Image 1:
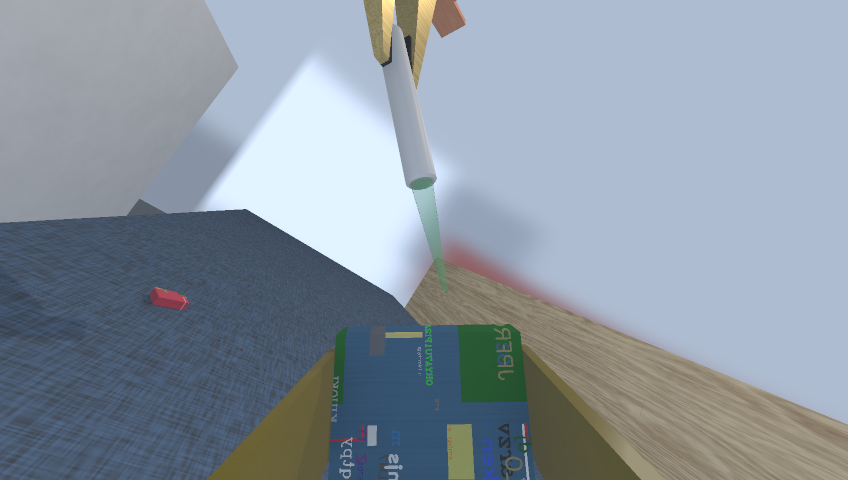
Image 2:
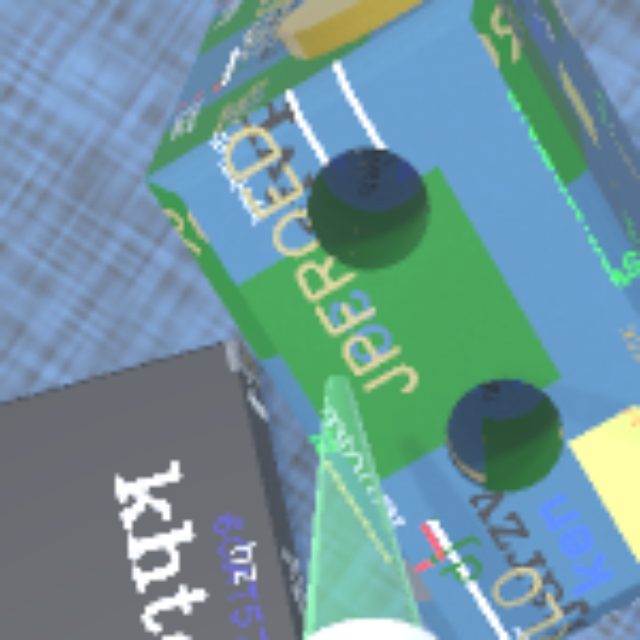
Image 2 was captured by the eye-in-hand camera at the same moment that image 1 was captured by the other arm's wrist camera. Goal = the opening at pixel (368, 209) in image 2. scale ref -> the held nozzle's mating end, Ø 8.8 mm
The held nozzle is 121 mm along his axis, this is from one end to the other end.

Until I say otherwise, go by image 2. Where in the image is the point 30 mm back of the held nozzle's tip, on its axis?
(358, 588)
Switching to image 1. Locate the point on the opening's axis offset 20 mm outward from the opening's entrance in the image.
(469, 263)
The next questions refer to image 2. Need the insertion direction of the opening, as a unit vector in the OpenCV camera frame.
[0.00, -0.47, 0.89]
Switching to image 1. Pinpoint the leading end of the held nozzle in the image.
(445, 292)
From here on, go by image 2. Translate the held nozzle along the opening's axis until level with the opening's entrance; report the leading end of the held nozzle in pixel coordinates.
(343, 342)
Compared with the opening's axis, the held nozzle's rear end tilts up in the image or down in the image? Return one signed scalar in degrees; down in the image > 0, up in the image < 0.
9
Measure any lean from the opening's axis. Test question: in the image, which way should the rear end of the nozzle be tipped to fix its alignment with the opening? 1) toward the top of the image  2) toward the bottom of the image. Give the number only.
1
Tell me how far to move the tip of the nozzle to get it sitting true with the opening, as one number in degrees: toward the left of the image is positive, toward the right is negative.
-4°
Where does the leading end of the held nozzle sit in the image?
(338, 385)
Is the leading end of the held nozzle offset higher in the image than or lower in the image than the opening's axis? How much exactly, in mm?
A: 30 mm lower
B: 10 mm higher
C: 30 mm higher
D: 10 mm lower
D
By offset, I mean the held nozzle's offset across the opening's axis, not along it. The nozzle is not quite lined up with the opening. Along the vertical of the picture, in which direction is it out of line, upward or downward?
Downward
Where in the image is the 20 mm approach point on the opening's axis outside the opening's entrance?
(361, 277)
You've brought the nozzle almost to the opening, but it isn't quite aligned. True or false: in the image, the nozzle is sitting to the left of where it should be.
True
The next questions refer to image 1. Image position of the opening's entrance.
(472, 324)
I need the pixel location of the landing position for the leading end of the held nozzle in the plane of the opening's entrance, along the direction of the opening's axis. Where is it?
(446, 325)
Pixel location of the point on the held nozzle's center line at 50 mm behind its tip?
(418, 168)
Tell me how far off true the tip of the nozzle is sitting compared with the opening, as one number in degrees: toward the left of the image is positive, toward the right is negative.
-10°
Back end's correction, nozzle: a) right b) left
a
